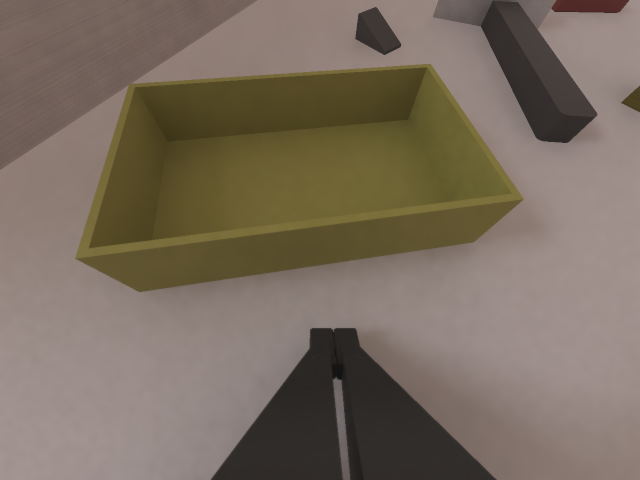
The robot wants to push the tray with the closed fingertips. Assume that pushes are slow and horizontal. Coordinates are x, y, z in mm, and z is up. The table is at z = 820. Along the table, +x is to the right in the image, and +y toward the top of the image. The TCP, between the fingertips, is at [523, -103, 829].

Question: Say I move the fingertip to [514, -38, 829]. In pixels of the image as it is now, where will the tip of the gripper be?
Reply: [314, 222]

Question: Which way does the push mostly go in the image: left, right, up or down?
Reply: up

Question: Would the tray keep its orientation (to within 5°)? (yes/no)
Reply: yes

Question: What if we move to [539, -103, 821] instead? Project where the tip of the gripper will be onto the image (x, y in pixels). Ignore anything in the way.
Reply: [361, 337]

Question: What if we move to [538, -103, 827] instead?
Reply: [363, 335]
